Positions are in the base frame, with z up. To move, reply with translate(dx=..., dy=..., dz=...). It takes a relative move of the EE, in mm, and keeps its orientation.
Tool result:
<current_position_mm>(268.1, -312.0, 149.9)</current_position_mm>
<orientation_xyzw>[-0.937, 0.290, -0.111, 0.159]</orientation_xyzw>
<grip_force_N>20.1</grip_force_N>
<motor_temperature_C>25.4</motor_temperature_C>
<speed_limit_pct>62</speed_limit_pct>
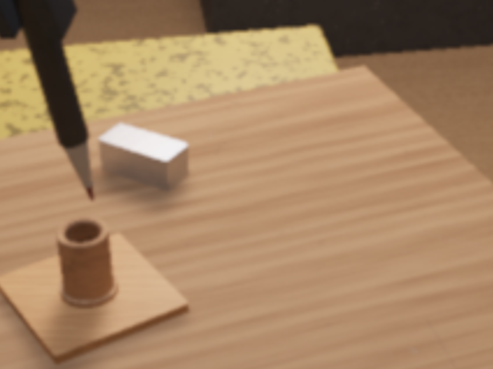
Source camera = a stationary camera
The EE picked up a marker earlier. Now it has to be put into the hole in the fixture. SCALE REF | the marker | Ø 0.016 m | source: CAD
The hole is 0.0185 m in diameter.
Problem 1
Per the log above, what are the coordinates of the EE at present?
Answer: (268.1, -312.0, 149.9)
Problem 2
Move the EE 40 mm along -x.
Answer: translate(dx=-40.0, dy=0.0, dz=0.0)
